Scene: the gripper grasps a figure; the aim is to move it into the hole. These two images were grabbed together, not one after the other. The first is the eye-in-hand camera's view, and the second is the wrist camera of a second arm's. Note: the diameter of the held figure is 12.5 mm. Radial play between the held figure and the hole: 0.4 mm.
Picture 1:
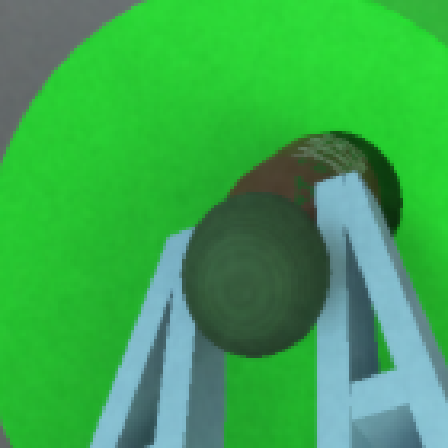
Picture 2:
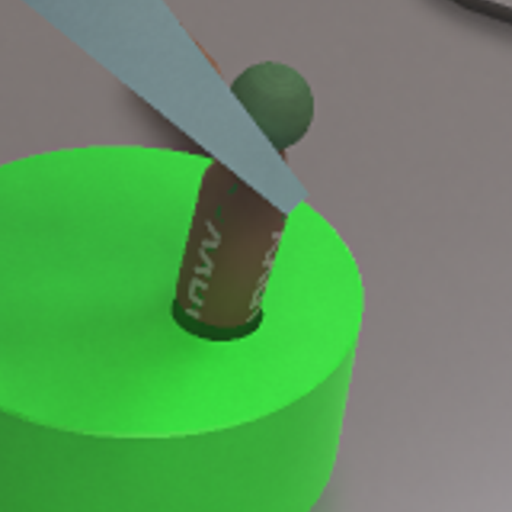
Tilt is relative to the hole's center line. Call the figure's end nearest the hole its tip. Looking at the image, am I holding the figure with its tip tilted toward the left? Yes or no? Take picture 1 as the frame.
Yes

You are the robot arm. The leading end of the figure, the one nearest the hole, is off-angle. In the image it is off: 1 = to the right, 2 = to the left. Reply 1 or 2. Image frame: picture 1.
2

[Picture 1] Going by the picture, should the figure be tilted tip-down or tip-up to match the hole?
tip-up

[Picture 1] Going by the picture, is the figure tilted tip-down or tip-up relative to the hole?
tip-down

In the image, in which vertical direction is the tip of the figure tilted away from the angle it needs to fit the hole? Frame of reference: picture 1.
Down

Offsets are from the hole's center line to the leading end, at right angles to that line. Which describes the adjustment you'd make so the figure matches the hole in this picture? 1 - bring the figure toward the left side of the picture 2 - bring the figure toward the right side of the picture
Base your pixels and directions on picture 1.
2

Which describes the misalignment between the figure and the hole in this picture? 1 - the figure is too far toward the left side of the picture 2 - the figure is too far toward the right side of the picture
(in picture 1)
1
